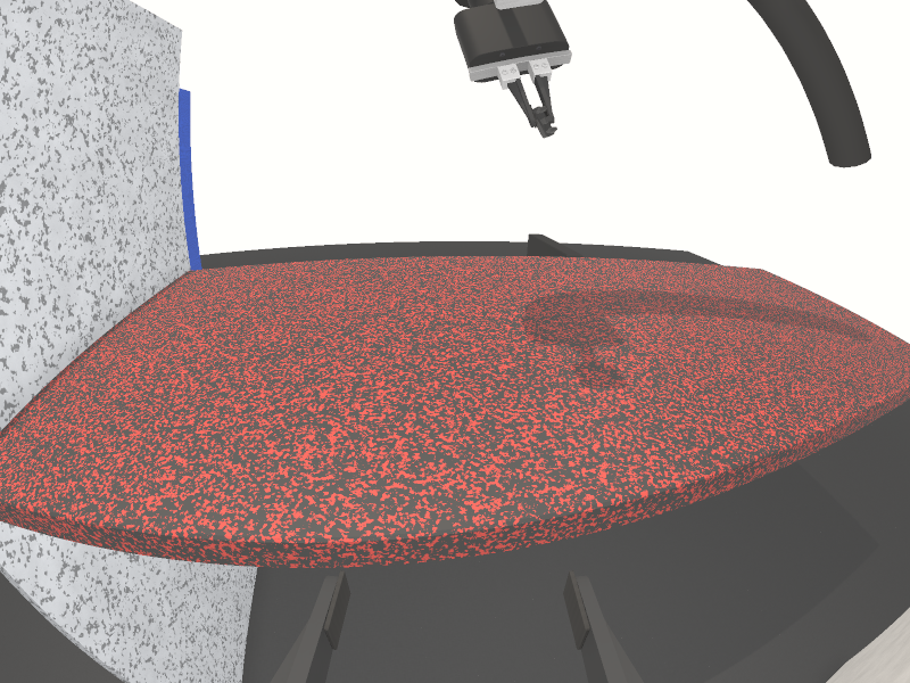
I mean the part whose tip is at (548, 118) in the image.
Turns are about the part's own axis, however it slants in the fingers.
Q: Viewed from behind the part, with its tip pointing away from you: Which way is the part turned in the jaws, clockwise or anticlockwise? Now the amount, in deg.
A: 13° clockwise
